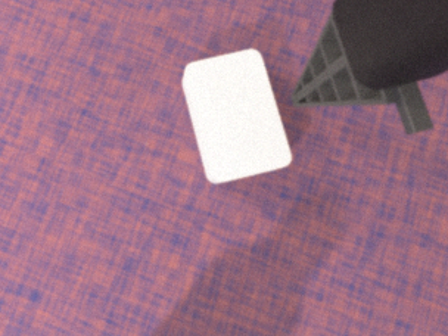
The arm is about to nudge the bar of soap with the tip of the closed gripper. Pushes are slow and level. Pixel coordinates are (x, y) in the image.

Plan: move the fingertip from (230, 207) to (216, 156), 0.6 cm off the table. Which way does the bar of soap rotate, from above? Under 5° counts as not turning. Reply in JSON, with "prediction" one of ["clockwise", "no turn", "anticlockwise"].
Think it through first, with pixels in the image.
In the image, it goes mostly up.
The center of mass is at (233, 117).
The push's line passes left of the center of mass.
Pushing up, left of the center of mass, turns it clockwise.
Answer: {"prediction": "clockwise"}
